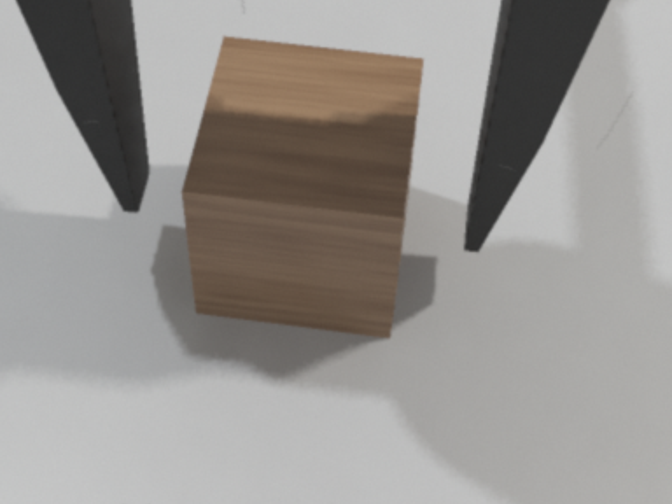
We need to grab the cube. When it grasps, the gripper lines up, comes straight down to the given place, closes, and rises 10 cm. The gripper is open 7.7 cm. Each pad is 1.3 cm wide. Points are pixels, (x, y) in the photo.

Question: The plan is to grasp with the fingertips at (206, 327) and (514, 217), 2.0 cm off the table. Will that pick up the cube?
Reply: No
